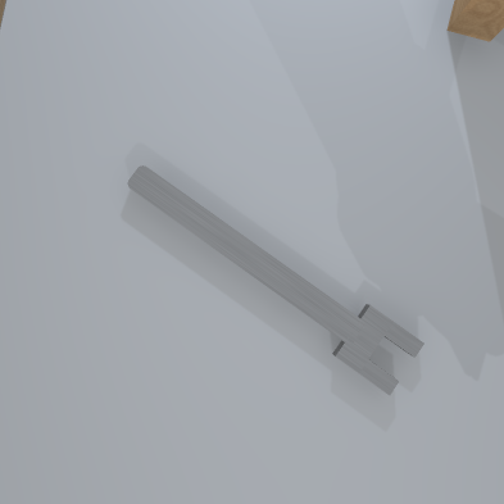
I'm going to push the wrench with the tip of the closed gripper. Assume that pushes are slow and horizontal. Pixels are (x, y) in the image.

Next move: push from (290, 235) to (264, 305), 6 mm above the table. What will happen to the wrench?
It slides, and turns counterclockwise by about 15° (seen from above).
